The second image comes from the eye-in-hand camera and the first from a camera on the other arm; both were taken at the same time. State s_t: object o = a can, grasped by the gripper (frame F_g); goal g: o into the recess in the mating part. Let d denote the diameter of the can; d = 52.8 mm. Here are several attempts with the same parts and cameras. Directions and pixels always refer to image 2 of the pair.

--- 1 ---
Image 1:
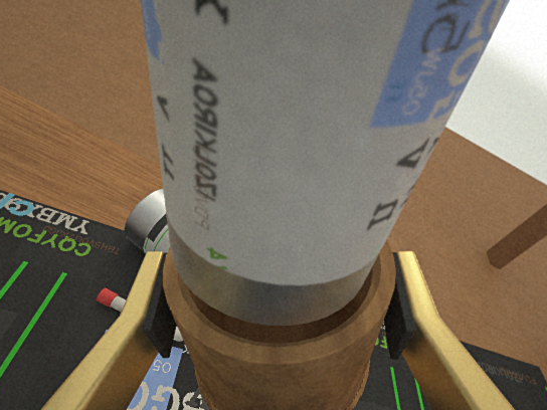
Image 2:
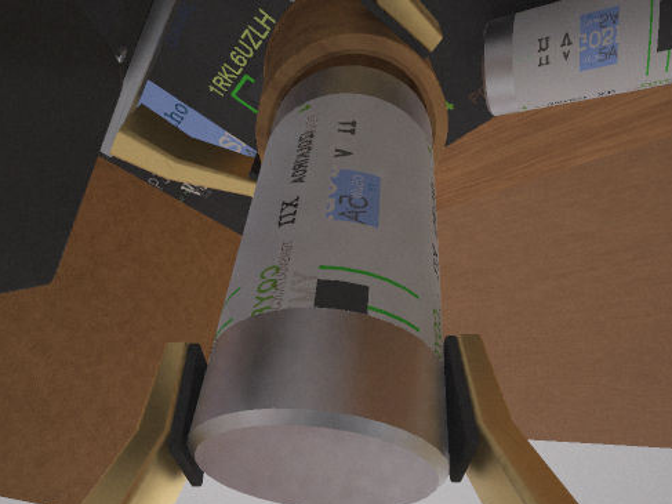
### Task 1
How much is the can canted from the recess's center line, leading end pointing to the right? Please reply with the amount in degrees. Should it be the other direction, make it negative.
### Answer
7
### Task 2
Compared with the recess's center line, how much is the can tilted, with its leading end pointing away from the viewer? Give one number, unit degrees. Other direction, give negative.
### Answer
-6
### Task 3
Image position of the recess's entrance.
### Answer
[351, 140]
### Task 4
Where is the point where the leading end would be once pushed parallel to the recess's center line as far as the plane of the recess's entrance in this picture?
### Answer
[350, 133]
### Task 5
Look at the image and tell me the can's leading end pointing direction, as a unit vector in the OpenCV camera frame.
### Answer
[0.10, -0.82, 0.57]

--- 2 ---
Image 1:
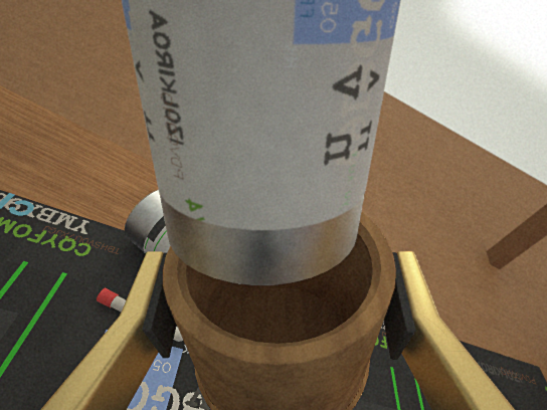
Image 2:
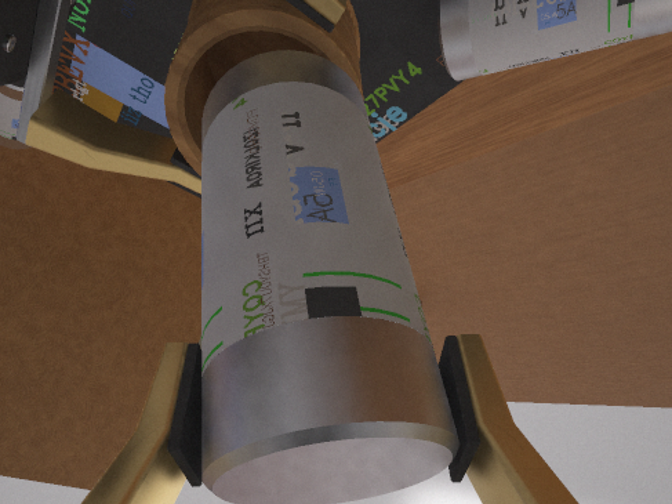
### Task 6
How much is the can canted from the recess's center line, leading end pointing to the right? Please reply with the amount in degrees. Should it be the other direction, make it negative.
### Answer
-8
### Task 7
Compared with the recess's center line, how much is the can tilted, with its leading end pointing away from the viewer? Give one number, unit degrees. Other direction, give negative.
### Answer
-6
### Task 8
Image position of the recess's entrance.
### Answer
[265, 122]
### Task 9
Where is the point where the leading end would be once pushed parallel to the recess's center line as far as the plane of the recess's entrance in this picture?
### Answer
[286, 119]
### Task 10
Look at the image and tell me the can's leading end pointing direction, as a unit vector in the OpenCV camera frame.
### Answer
[-0.12, -0.85, 0.51]
